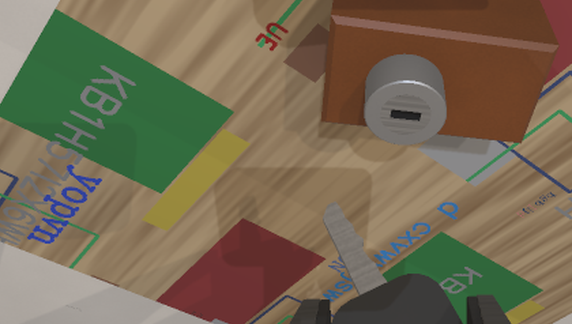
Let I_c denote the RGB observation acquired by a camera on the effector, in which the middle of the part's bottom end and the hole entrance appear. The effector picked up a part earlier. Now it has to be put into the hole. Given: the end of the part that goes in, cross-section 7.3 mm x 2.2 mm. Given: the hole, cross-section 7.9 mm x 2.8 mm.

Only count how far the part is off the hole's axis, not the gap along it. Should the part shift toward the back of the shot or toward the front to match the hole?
Toward the front
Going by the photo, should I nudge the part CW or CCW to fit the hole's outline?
Nudge it 9.4° CW.
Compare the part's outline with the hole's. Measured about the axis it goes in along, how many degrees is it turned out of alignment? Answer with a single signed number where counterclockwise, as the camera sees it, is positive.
+9.4 degrees
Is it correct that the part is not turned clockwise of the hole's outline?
Yes
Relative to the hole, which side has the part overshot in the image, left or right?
Left
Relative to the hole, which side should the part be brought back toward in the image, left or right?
Right
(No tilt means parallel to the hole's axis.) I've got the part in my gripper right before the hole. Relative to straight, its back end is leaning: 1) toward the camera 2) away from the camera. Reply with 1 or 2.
2
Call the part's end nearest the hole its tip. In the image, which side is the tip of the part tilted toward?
Left
